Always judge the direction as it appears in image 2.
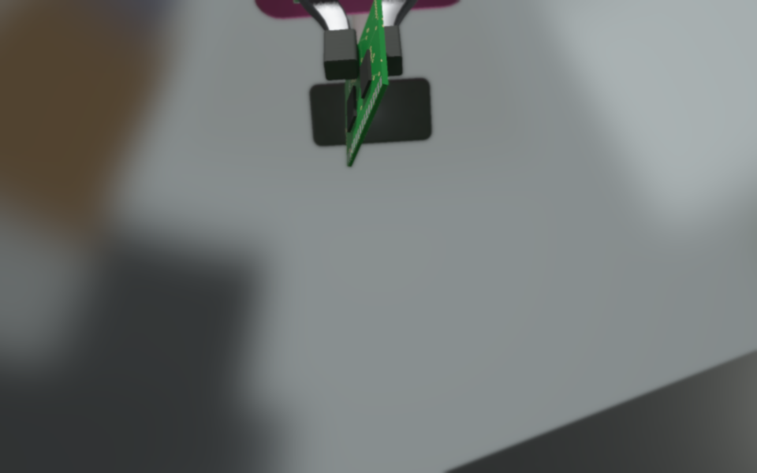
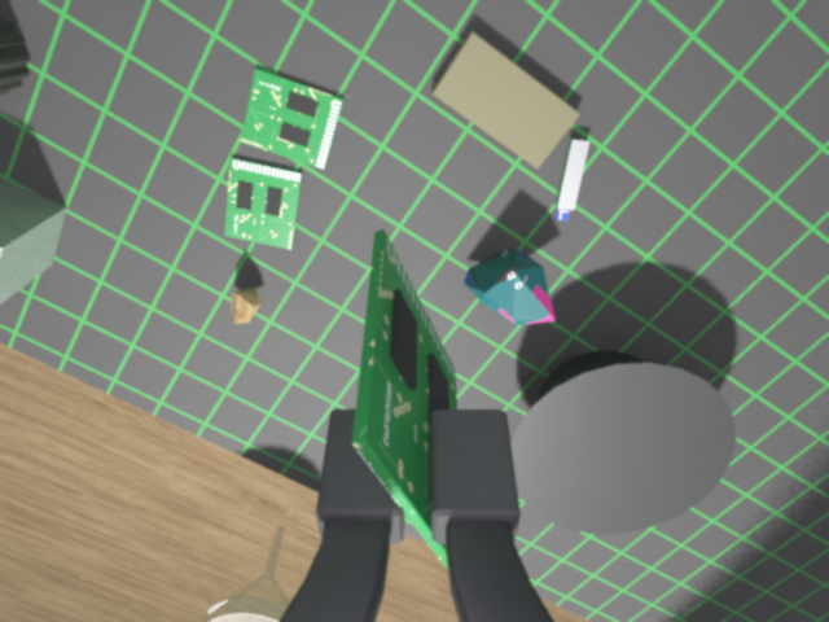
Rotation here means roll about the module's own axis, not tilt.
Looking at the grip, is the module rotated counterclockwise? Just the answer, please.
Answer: Yes
